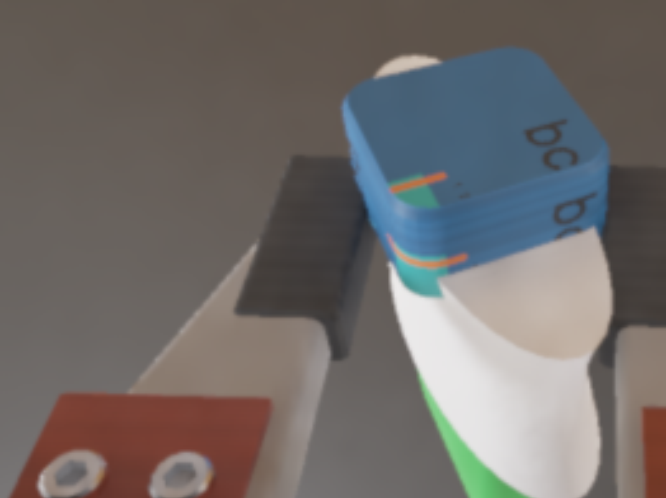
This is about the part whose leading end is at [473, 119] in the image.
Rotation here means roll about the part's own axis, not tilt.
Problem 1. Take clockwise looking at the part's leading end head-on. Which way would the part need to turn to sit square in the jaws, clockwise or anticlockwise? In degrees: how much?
Clockwise, 27°
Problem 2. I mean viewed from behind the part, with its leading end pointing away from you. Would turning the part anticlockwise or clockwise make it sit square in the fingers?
Anticlockwise
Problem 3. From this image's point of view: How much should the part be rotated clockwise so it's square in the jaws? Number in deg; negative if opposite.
27
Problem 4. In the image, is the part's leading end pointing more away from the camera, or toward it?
Toward
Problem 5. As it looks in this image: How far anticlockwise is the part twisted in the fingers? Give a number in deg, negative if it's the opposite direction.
27
